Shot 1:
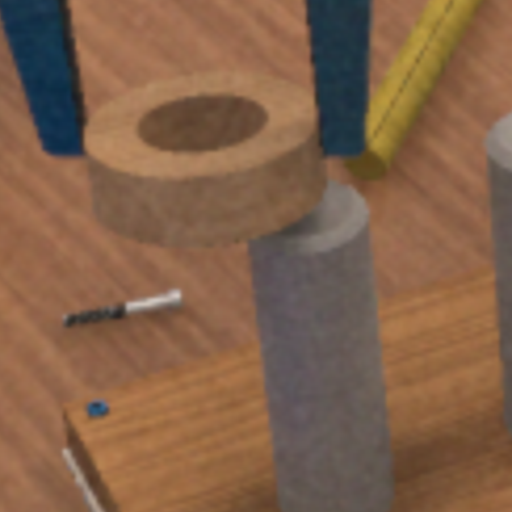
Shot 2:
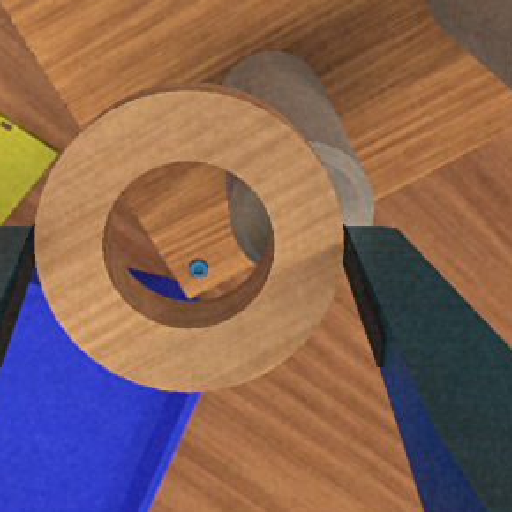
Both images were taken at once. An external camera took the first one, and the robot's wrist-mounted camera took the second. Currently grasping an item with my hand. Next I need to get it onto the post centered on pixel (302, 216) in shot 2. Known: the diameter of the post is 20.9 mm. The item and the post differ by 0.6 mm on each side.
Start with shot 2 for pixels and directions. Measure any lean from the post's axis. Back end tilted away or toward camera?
toward
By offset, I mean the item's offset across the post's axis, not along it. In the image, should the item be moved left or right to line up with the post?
Right
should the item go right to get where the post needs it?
yes
